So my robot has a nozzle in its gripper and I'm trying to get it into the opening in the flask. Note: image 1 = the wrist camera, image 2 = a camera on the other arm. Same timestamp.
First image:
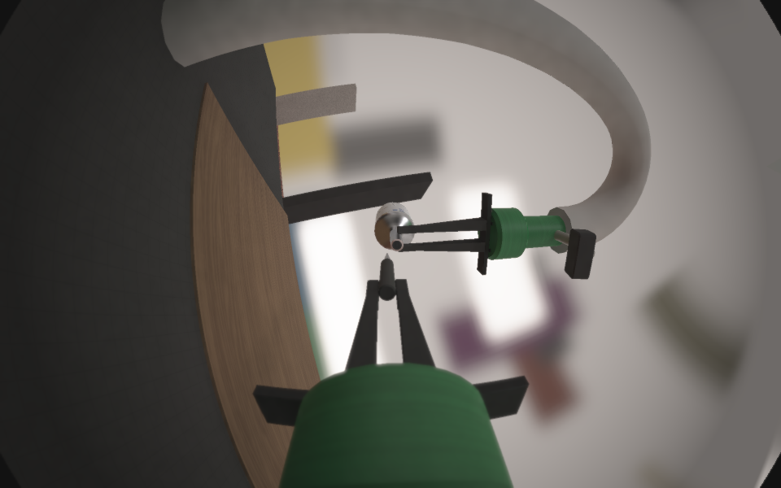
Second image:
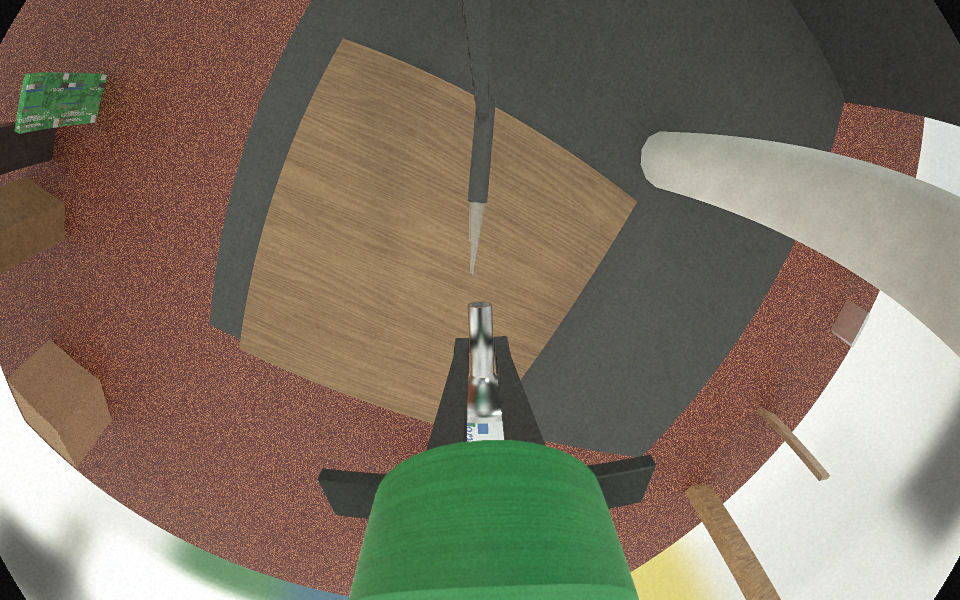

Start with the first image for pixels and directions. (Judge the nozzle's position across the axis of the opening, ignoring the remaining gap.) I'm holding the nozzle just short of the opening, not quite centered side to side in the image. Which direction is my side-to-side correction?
Rightward.
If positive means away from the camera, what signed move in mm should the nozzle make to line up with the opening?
-3 mm
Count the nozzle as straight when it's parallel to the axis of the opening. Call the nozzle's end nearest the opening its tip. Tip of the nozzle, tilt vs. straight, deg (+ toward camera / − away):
-7°
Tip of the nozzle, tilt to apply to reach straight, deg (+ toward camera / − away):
7°
